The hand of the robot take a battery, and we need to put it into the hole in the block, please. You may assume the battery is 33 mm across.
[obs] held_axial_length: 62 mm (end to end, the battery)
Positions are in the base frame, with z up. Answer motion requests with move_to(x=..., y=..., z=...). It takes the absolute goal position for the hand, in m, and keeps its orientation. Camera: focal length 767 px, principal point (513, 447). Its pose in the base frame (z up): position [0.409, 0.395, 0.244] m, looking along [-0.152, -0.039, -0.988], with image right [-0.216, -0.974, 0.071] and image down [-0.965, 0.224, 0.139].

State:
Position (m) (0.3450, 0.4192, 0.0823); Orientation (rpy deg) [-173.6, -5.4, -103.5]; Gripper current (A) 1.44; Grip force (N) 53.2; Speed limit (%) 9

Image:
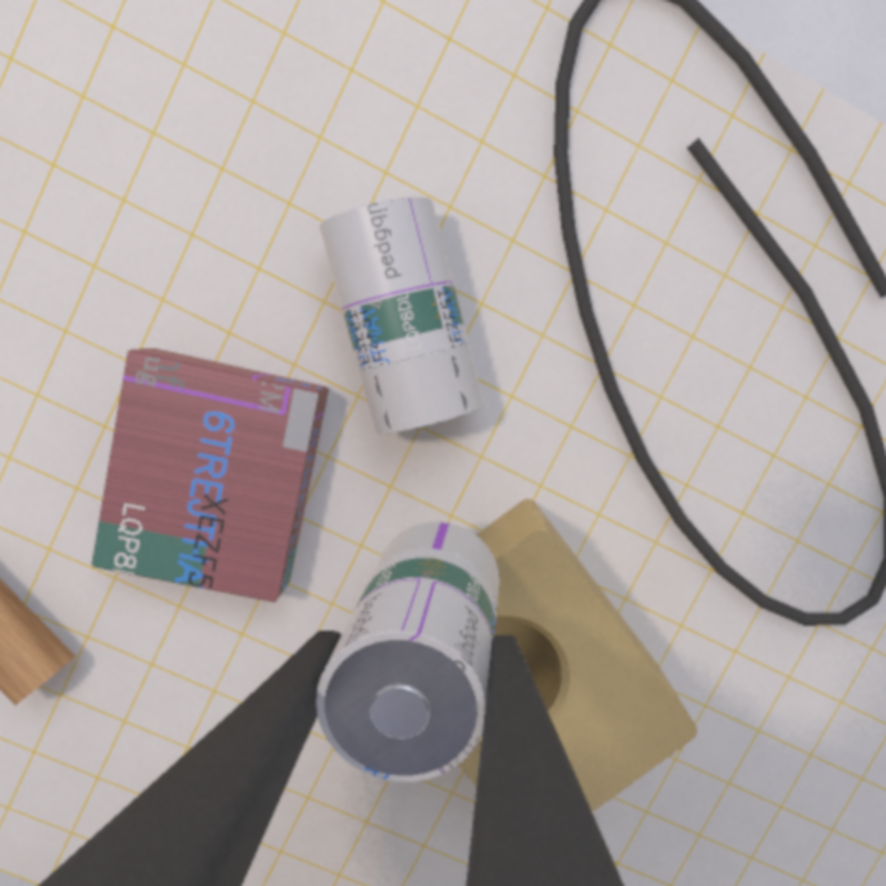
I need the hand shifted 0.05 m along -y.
move_to(x=0.3450, y=0.3692, z=0.0823)

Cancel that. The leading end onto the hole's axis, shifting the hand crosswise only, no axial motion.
move_to(x=0.3114, y=0.4085, z=0.0823)
